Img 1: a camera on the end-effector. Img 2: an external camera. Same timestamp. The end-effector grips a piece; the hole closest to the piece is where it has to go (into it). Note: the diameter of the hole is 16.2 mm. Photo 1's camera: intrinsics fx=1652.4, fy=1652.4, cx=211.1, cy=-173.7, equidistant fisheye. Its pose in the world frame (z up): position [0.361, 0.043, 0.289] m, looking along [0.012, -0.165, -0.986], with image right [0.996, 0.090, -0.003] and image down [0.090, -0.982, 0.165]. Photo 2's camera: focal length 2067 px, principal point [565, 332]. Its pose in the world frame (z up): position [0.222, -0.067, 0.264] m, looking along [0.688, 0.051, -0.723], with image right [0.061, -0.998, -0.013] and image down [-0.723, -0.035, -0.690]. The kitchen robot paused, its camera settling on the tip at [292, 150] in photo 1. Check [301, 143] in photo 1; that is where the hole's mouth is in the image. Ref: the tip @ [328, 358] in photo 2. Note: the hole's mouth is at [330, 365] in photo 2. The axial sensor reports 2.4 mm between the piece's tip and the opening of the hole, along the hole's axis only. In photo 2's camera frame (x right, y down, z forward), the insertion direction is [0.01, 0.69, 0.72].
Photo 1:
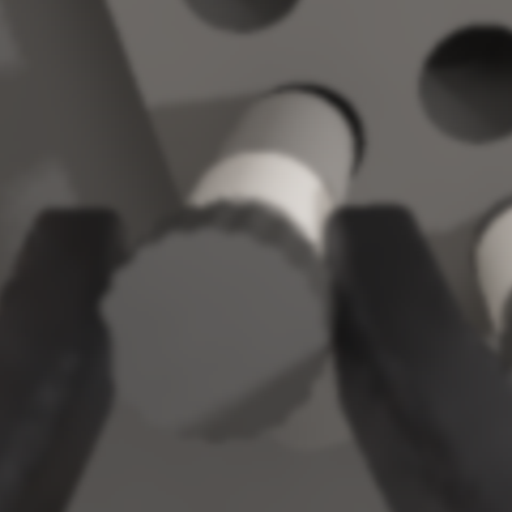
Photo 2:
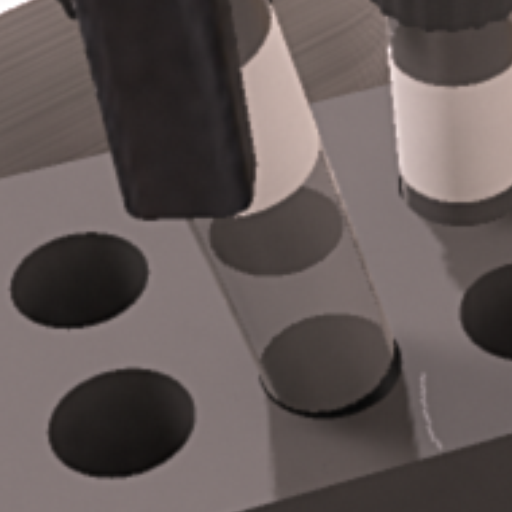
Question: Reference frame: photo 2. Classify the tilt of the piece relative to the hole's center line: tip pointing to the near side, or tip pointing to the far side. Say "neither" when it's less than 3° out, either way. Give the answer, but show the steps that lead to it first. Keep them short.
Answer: Tip at [328, 358]
20 mm back along its center line: [282, 249]
If it were straight, that would be at [310, 228]
The difference has a component of 15.0 px to the near side
At about 6.6 px/mm, that's 15.0 / 6.6 = 2.3 mm
Its tail end leans asin(2.3 / 20) = 7° that way, so its tip points to the far side
So: far side
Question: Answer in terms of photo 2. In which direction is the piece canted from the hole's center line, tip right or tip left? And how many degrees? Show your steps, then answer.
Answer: Tip at [328, 358]
20 mm back along its center line: [282, 249]
If it were straight, that would be at [310, 228]
The difference has a component of 30.4 px left
At about 9.71 px/mm, that's 30.4 / 9.71 = 3.1 mm
Its tail end leans asin(3.1 / 20) = 9° that way, so its tip points right
So: right, 9°
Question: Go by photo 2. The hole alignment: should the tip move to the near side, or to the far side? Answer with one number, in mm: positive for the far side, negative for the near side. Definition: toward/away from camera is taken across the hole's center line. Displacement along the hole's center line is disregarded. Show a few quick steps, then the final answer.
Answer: Photo 2: tip at [328, 358], hole at [330, 365]
Photo 1: tip at [292, 150], hole at [301, 143]
Let g be the gap along the axis, d the offset away from photo 2's camera, and s the offset to the right in photo 2
s ≈ -0.1 mm
In photo 2 it looks 0.7 mm out along the axis: 0.69 g + 0.73 d = 0.7
In photo 1 it looks -1.3 mm across the axis (right is positive): 1.0 d = -1.3
Solving: g = 2.4 mm, d = -1.3 mm
So: +1.3
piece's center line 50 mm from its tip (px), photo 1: [243, 264]
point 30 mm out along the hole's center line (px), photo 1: [315, 239]
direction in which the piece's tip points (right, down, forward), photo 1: [0.14, -0.03, 0.99]
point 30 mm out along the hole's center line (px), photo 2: [302, 165]
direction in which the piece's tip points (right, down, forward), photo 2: [0.15, 0.57, 0.81]
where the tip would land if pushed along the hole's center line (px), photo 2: [330, 373]
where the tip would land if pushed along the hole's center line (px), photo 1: [291, 143]
